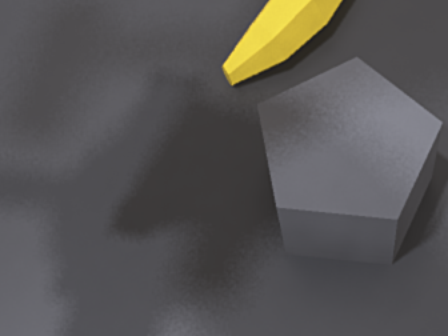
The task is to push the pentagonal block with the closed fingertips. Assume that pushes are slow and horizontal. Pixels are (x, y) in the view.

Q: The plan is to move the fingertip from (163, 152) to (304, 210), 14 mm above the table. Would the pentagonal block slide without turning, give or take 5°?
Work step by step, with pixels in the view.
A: In the view, it goes mostly right.
The center of mass is at (346, 168). Projected to the push's height, it's at (346, 178).
The push's line passes below the center of mass.
Pushing right, below the center of mass, turns it counterclockwise.
Answer: No
